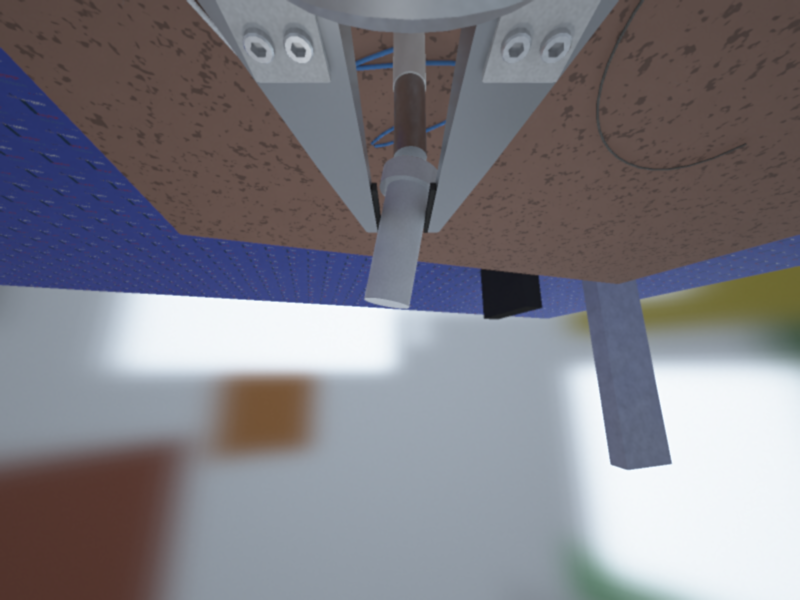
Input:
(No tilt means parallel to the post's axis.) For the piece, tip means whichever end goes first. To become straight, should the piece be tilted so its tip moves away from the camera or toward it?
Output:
It should be tilted so its tip moves away from the camera.
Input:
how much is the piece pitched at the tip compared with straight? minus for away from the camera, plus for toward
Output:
+4°
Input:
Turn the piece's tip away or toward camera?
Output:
away
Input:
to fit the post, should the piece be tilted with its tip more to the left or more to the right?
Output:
left
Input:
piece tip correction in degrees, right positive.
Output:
-10
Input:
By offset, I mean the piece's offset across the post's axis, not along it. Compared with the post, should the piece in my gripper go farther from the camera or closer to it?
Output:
It should go farther from the camera.
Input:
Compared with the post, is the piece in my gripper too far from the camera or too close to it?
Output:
It's too close to the camera.
